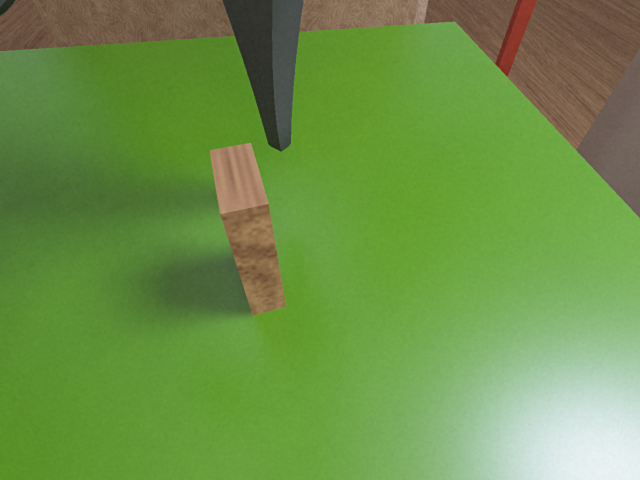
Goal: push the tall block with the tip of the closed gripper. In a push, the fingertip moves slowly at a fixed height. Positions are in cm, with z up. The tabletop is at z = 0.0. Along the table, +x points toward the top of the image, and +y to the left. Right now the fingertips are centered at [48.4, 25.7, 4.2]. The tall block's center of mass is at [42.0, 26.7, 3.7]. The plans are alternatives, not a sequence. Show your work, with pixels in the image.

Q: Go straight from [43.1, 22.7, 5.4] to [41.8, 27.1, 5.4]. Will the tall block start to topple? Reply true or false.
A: Center of mass: [251, 236]
Path: [336, 193] to [234, 215]
The push is 5.4 cm up, and the edge of the base is 0.9 cm past the center of mass.
Tipping takes table friction over about 0.2, and most tables have more.
Answer: true

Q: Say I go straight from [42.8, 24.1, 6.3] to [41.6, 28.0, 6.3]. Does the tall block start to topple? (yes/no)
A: Center of mass: [251, 236]
Path: [304, 184] to [209, 203]
The push is 6.3 cm up, and the edge of the base is 0.9 cm past the center of mass.
Tipping takes table friction over about 0.1, and most tables have more.
Answer: yes
